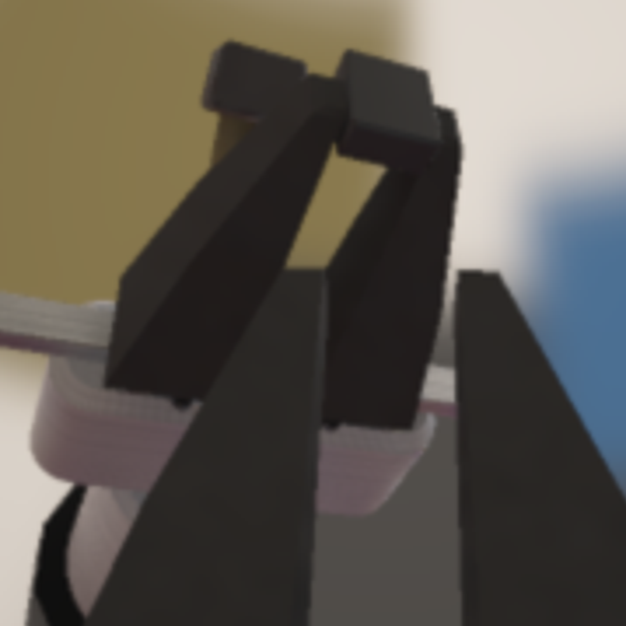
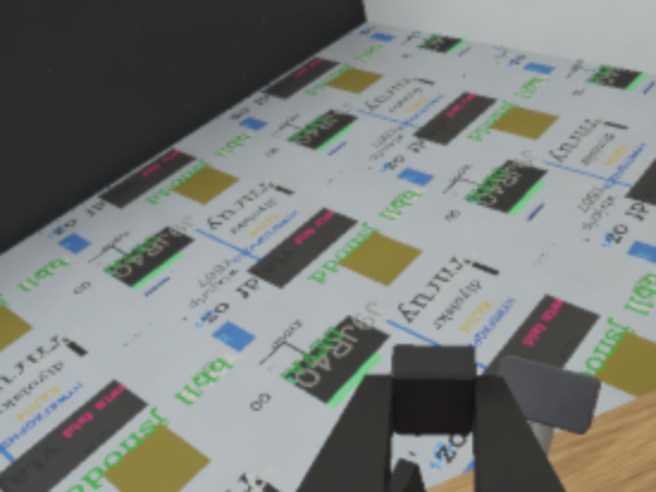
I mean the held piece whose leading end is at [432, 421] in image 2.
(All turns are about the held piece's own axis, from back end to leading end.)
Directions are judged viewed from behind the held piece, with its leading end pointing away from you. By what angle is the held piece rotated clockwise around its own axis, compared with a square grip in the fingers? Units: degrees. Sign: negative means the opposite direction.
0
